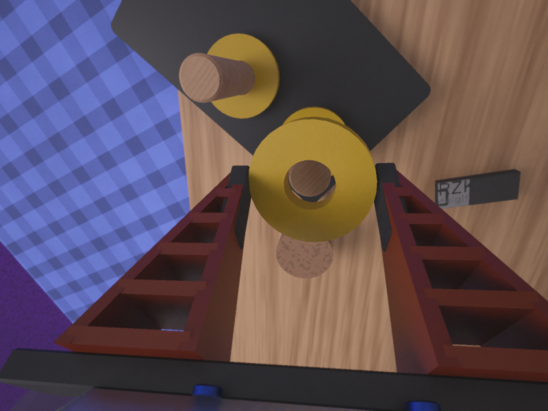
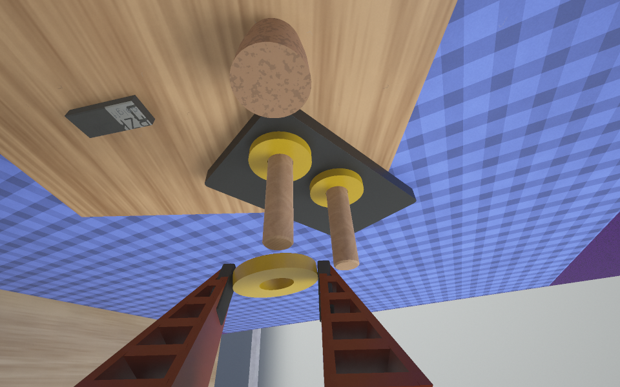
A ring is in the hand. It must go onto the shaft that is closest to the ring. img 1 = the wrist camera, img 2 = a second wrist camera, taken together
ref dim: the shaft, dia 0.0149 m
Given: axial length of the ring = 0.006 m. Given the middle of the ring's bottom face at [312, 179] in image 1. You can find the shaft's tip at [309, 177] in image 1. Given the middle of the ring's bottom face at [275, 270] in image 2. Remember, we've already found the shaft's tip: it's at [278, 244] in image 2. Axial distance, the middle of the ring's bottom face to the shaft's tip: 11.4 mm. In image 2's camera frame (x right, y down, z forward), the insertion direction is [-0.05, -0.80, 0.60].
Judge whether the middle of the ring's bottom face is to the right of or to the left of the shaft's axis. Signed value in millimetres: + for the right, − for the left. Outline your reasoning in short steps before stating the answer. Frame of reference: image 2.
Leading end at [275, 270], shaft at [278, 244]
Gap along the axis ≈ 11.4 mm
Pushed straight on, it lands at [276, 247]
Its miss has a component of 1.5 px to the left
Scale that way ≈ 2.09 px/mm
Offset = 1.5 / 2.09 = 0.7 mm
Answer: -0.7
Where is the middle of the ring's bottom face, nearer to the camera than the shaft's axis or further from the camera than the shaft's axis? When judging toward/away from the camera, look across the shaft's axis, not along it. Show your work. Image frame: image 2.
Image 2: leading end at [275, 270], shaft at [278, 244]
Image 1: leading end at [312, 179], shaft at [309, 177]
Let g be the gap along the axis, d the offset away from image 2's camera, and s the offset to the right in image 2
s ≈ -0.7 mm
In image 2 it looks 11.7 mm out along the axis: 0.9 g + 0.43 d = 11.7
In image 1 it looks 0.4 mm out along the axis: 0.3 g - 0.95 d - 0.06 s = 0.4
Solving: g = 11.5 mm, d = 3.2 mm
Answer: further
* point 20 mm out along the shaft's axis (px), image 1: [307, 198]
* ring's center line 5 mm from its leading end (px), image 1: [309, 184]
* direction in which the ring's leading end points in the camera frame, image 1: [0.25, -0.39, 0.89]
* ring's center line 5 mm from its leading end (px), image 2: [276, 281]
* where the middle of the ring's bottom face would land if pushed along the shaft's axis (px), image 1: [312, 169]
